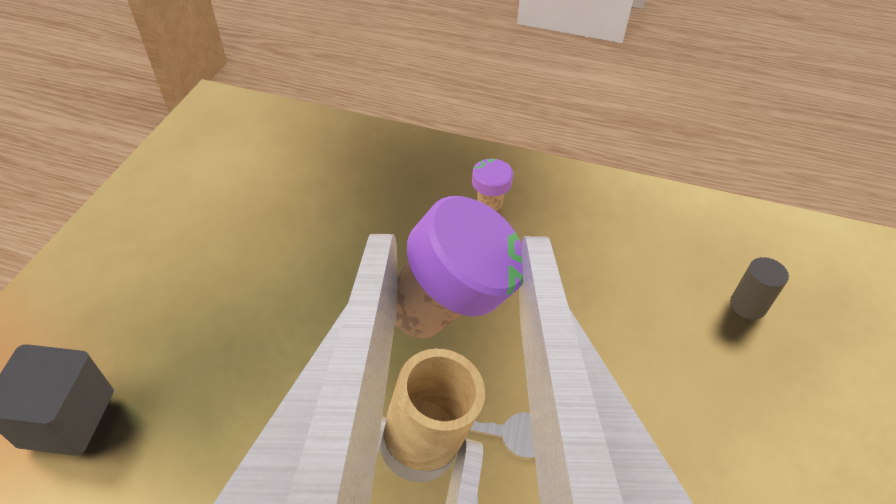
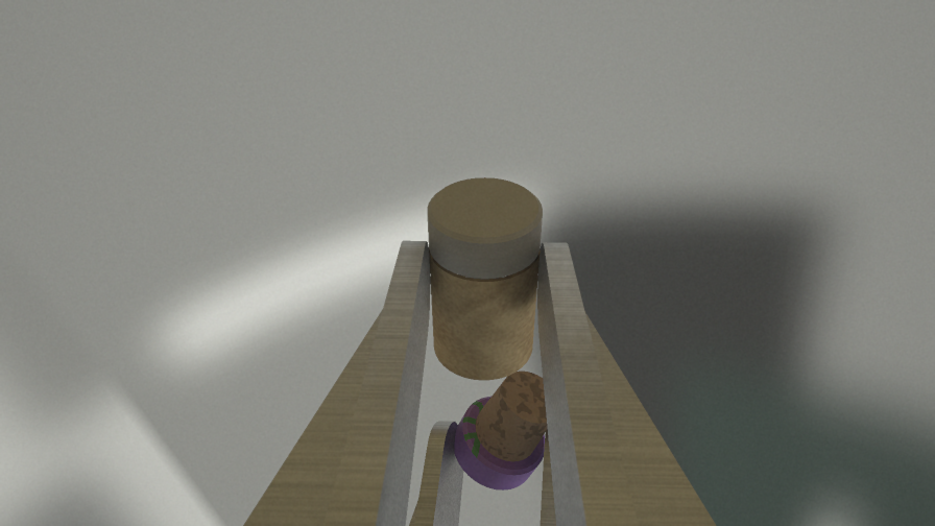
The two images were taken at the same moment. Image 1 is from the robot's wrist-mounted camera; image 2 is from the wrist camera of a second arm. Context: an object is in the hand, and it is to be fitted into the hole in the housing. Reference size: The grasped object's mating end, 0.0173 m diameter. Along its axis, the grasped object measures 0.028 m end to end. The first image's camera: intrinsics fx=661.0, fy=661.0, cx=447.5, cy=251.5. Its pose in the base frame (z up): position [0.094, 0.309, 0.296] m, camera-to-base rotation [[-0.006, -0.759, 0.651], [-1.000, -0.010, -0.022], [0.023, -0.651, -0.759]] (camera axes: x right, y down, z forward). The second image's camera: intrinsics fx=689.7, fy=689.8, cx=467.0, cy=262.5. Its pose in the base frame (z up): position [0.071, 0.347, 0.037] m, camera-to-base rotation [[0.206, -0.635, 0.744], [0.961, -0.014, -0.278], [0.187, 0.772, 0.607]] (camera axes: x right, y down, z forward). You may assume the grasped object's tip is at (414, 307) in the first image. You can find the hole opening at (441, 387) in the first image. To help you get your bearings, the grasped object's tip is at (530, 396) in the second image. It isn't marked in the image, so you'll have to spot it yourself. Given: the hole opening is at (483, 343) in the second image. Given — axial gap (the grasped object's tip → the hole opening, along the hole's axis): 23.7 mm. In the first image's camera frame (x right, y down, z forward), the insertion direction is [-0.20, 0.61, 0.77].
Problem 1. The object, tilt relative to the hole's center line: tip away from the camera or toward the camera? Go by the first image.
Toward
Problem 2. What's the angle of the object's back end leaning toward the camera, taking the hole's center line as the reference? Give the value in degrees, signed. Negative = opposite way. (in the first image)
-7
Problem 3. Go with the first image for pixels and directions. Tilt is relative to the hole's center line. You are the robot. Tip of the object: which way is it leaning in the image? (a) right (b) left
b
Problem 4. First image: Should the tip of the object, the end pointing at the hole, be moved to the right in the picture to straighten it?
Yes
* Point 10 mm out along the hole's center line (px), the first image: (449, 369)
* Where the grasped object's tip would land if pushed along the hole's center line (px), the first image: (399, 358)
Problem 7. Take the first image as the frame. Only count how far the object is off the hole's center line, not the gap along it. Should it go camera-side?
Yes.
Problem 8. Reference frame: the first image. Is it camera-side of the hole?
No.
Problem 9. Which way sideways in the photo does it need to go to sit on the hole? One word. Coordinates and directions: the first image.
right
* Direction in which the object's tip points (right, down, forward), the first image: [-0.52, 0.54, 0.66]
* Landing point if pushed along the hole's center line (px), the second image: (535, 328)
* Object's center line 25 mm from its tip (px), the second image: (495, 446)
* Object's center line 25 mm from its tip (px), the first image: (474, 248)
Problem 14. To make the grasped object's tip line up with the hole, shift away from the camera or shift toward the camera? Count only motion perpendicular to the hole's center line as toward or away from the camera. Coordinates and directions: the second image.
Toward
